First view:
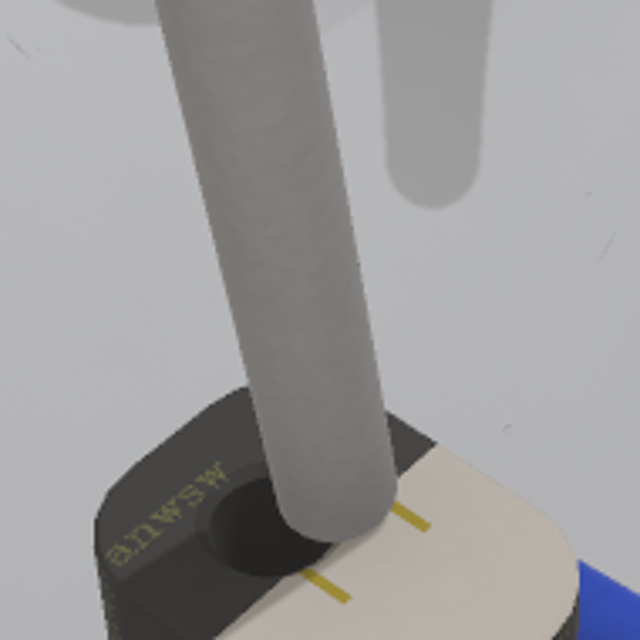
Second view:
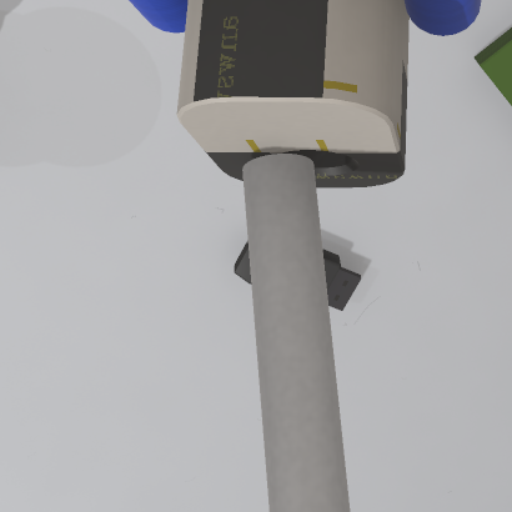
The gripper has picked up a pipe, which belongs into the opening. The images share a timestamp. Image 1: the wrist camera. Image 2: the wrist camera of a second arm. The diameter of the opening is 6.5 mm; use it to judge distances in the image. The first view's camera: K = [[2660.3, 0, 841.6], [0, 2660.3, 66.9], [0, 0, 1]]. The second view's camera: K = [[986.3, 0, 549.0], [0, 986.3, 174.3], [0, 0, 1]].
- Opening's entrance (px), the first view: (273, 518)
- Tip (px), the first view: (337, 489)
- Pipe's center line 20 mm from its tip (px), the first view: (289, 260)
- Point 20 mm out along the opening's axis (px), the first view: (247, 237)
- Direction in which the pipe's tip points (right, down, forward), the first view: [-0.04, 0.64, 0.77]
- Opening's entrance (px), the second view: (315, 163)
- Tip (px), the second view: (278, 167)
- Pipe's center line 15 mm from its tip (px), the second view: (294, 335)
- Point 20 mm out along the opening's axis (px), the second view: (302, 391)
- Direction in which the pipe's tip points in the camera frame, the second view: [-0.18, -0.93, 0.33]
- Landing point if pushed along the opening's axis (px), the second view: (279, 157)
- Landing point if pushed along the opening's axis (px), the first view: (338, 500)
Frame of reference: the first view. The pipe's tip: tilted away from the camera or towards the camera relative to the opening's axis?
Away
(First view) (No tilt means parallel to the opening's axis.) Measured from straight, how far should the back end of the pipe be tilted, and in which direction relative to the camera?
9°, away from the camera
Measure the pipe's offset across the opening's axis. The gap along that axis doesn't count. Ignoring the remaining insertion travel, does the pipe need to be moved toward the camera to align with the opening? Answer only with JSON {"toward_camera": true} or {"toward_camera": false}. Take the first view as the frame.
{"toward_camera": true}
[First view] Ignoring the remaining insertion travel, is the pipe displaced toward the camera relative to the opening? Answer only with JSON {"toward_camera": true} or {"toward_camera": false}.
{"toward_camera": false}
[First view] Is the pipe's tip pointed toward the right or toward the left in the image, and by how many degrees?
Toward the right, 4°
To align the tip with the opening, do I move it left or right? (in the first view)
Left
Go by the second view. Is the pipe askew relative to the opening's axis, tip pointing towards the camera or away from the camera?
Away
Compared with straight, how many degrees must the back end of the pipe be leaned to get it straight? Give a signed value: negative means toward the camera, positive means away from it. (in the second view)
+5°
